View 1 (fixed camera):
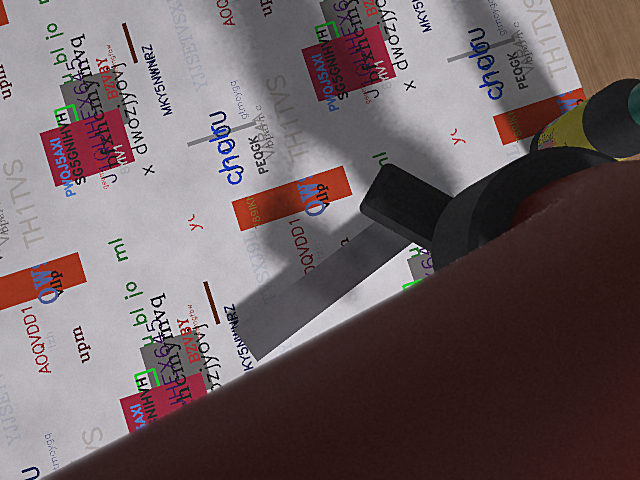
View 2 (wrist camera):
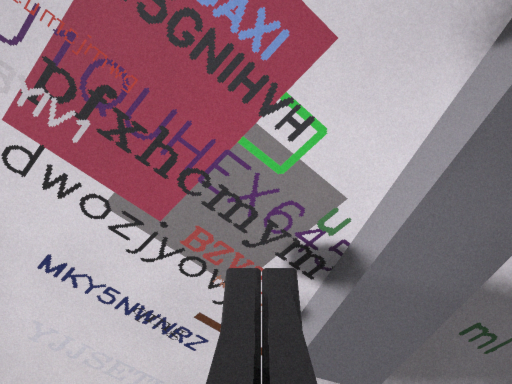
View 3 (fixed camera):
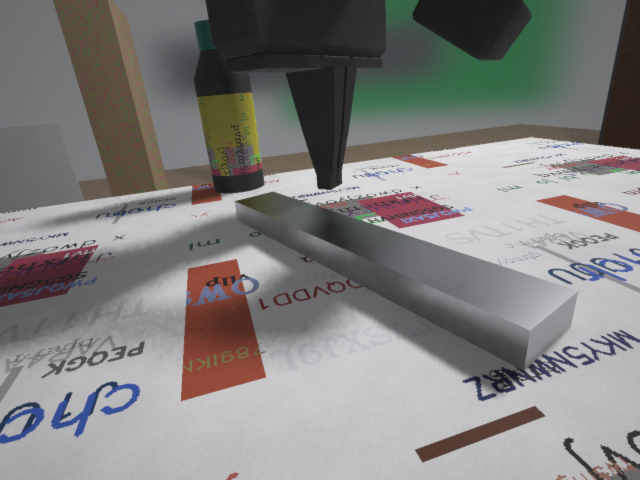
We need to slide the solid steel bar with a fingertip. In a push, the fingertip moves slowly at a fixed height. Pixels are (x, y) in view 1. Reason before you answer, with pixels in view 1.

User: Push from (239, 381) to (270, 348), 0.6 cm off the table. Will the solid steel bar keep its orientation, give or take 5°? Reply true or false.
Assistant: Center of mass: (347, 266)
Looking along the push, its line passes 0.1 cm left of the center of mass.
That leaves almost no lever to turn it.
Answer: true
